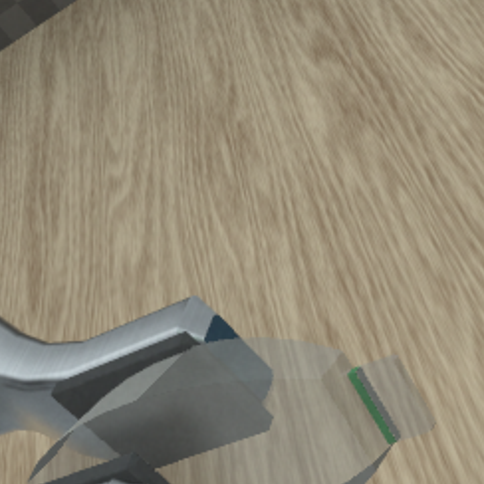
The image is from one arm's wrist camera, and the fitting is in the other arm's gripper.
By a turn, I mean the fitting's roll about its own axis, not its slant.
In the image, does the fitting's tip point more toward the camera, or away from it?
toward

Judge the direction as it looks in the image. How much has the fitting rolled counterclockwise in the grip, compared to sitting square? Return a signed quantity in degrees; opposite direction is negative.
-18
